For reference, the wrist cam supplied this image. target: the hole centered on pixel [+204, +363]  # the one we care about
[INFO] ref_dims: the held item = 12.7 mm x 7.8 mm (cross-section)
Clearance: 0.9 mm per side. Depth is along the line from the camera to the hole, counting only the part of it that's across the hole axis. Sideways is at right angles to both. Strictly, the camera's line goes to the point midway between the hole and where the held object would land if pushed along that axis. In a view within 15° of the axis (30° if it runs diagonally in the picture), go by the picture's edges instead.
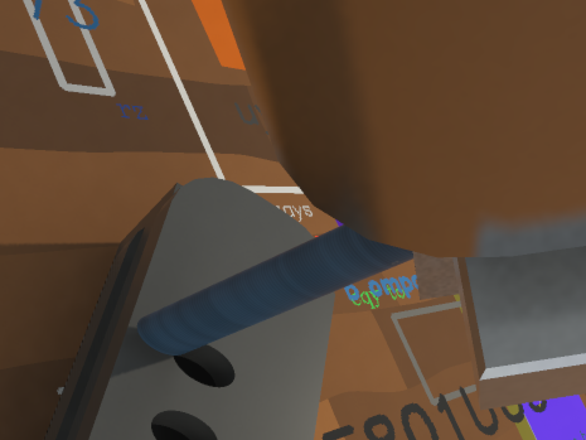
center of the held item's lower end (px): (164,335)
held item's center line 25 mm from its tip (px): (252,296)
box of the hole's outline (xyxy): [172, 340, 234, 387]
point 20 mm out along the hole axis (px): (258,322)
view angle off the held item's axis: 43°
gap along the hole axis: 2.5 mm
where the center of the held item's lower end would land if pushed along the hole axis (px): (158,340)
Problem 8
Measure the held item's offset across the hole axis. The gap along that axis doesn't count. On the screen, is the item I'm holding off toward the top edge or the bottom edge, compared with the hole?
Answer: top
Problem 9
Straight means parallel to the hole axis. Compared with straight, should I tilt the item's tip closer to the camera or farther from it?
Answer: Farther from the camera.
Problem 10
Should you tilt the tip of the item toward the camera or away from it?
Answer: away
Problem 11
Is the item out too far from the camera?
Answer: No
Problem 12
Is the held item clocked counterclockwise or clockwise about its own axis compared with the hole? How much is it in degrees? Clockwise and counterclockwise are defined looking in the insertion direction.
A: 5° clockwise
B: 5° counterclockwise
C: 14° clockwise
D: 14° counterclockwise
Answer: D
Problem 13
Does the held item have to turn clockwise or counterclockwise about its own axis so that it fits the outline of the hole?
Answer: clockwise
